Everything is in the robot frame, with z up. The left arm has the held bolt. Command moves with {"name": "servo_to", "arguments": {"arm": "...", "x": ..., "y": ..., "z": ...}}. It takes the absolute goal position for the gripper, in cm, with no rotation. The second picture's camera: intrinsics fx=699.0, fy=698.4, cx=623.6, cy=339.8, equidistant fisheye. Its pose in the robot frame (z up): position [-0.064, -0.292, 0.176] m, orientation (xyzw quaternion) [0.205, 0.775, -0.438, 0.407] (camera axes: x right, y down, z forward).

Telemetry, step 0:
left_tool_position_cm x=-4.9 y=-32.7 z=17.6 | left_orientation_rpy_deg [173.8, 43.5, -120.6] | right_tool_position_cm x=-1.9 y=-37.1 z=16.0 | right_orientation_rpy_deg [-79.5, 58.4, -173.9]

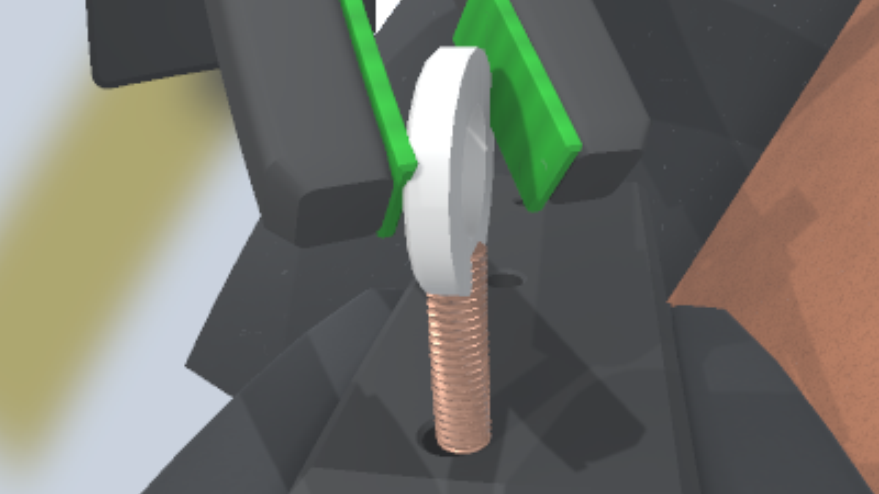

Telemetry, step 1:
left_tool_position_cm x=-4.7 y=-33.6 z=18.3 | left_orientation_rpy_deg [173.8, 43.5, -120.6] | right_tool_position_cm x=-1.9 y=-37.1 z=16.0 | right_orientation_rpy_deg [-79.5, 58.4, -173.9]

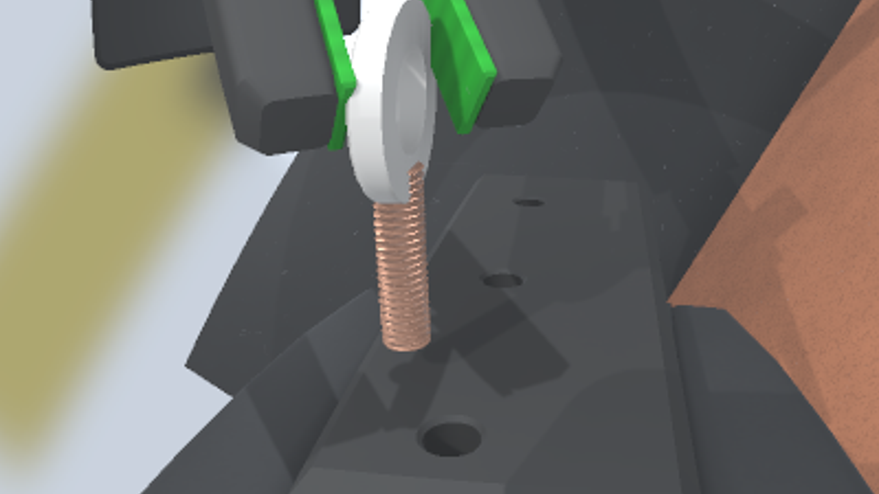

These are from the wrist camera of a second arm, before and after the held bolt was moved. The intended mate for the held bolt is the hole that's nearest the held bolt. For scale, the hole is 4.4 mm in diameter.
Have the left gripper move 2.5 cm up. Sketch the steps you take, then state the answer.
Now at x=-4.7 y=-33.6 z=18.3
Move by x=0.0 y=0.0 z=2.5
x: -4.7 + 0.0 = -4.7
y: -33.6 + 0.0 = -33.6
z: 18.3 + 2.5 = 20.8
Answer: {"name": "servo_to", "arguments": {"arm": "left", "x": -4.7, "y": -33.6, "z": 20.8}}
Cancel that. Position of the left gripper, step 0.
x=-4.9 y=-32.7 z=17.6
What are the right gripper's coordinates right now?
x=-1.9 y=-37.1 z=16.0
